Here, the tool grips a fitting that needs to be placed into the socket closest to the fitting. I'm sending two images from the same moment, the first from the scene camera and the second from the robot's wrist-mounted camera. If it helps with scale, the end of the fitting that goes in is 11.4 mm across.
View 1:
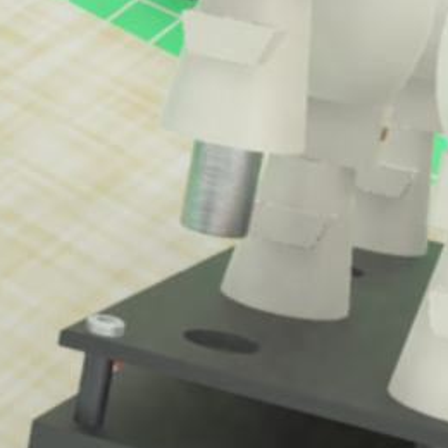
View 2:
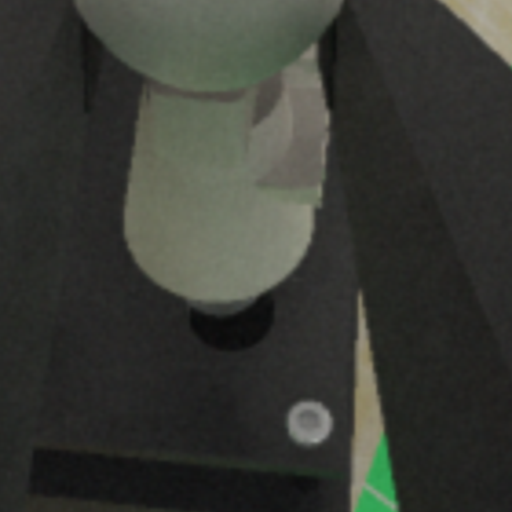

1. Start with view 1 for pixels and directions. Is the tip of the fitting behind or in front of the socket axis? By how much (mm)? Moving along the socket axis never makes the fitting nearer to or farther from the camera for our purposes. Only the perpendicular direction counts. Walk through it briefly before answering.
View 1: tip at [213, 230], socket at [222, 341]
View 2: tip at [220, 278], socket at [231, 310]
Let g be the gap along the axis, d the offset away from view 1's camera, and s the offset to the right in view 1
s ≈ -4.9 mm
In view 1 it looks 17.5 mm out along the axis: 0.97 g + 0.25 d = 17.5
In view 2 it looks -1.4 mm across the axis (right is positive): -0.99 d - 0.15 s = -1.4
Solving: g = 17.5 mm, d = 2.2 mm
Answer: behind, 2.2 mm
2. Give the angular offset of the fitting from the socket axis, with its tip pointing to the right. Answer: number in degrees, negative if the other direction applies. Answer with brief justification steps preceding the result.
Tip at [213, 230]
30 mm back along its center line: [248, 46]
If it were straight, that would be at [248, 46]
The difference has a component of 0.9 px to the left
At about 6.31 px/mm, that's 0.9 / 6.31 = 0.1 mm
Its rear end leans asin(0.1 / 30) = 0° that way
Answer: 0
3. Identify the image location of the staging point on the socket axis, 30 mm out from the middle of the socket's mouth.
[257, 162]
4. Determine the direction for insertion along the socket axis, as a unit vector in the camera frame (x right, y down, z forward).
[-0.19, 0.95, 0.26]
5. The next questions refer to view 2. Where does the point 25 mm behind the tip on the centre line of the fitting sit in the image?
[217, 171]
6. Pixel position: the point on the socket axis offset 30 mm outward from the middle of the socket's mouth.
[231, 193]
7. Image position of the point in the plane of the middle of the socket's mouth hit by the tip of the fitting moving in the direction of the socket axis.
[221, 342]
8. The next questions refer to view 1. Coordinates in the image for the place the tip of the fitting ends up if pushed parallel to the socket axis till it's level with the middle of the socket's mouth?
[193, 332]
